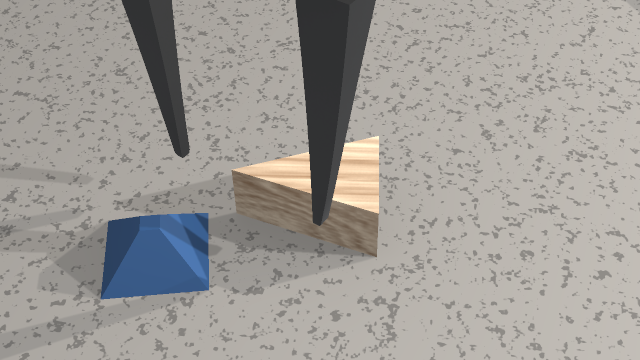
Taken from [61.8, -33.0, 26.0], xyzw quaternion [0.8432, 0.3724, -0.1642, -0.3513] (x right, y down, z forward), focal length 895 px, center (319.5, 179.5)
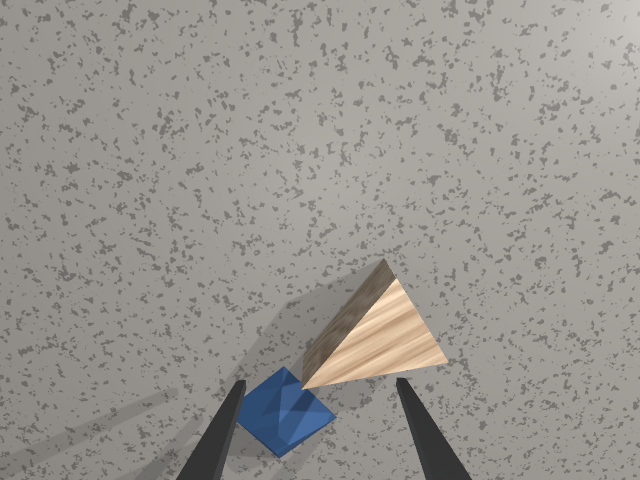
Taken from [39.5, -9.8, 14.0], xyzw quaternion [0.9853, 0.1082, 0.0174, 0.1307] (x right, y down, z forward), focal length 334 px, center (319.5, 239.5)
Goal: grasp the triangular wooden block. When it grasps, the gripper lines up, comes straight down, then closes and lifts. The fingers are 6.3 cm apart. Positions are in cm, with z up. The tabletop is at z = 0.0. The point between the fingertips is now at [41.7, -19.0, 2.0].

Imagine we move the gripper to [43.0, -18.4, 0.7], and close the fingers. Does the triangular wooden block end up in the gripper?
Yes
